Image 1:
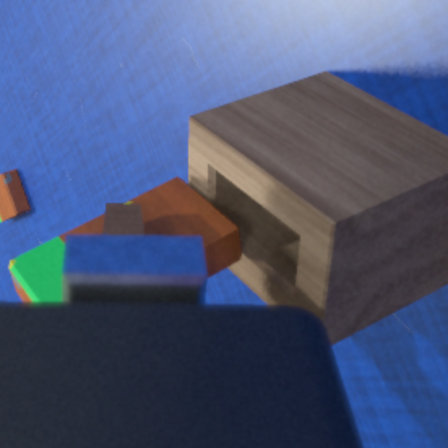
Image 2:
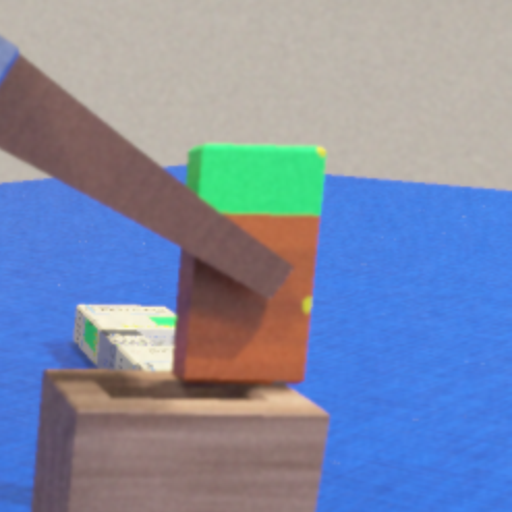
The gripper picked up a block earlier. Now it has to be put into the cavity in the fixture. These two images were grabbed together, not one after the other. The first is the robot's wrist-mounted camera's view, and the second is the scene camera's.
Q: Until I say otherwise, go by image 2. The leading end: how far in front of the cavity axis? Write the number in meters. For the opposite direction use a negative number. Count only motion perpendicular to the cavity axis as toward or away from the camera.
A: -0.0061

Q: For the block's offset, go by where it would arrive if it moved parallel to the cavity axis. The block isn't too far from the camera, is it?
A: Yes, it is.

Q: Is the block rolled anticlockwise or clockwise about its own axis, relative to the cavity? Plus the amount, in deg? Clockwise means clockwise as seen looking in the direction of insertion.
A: 0 degrees

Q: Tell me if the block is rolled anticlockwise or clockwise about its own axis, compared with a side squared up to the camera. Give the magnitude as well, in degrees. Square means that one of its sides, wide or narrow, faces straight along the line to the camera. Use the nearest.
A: 20 degrees anticlockwise

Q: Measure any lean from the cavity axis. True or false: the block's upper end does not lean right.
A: true

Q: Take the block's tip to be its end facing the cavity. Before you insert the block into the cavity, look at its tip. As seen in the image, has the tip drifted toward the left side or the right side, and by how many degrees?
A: The right side, 2 degrees

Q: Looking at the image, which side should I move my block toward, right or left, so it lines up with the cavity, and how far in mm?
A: Left, 8.3 mm

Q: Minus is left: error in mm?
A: 8.3 mm

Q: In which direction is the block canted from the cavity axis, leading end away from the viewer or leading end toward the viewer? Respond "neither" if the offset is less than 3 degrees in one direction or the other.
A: toward
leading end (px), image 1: [211, 214]
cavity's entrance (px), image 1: [249, 228]
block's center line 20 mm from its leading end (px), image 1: [116, 265]
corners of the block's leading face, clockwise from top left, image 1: [183, 179], [239, 227], [241, 252], [186, 203]
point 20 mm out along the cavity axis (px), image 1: [148, 270]
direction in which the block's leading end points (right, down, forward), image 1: [0.85, -0.39, 0.36]
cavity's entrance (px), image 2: [178, 389]
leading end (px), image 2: [236, 381]
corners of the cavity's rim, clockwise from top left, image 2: [99, 379], [238, 381], [261, 399], [116, 397]
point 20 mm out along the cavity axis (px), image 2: [193, 260]
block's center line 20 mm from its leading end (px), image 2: [247, 252]
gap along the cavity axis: 0.0006 m
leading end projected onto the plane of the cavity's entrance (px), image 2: [235, 385]
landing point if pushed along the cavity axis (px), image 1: [214, 213]

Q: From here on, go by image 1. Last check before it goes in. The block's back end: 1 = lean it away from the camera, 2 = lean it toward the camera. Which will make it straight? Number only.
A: 2

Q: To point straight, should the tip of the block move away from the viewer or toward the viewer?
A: away

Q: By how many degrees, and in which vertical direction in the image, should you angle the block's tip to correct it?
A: 6° down

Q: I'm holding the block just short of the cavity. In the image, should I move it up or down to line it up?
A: down
